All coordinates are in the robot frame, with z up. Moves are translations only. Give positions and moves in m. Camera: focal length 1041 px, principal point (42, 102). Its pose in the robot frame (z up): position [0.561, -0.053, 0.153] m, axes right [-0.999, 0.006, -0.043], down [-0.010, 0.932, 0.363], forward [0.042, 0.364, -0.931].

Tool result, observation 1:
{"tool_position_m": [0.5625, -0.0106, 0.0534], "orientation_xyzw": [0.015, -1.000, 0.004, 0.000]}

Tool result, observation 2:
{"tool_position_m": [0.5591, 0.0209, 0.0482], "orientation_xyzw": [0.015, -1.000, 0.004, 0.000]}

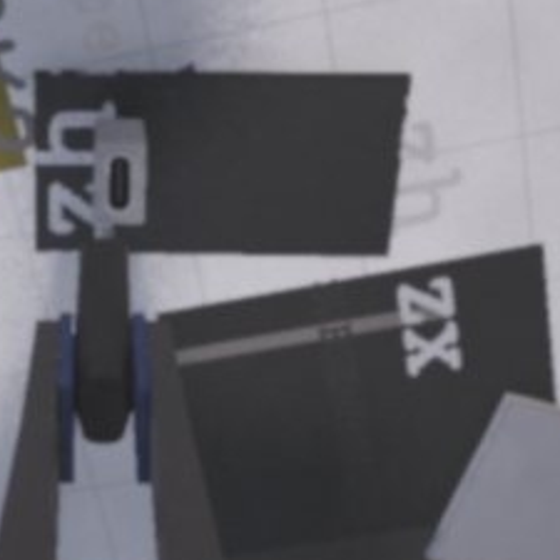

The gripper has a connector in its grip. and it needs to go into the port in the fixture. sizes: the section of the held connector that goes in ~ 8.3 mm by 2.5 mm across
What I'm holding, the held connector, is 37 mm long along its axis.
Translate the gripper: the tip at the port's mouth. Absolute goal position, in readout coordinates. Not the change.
[0.5568, 0.0149, 0.0385]

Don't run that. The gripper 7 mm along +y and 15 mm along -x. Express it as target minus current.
[-0.0150, 0.0070, 0.0000]

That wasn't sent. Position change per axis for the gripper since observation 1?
[-0.0034, 0.0315, -0.0052]
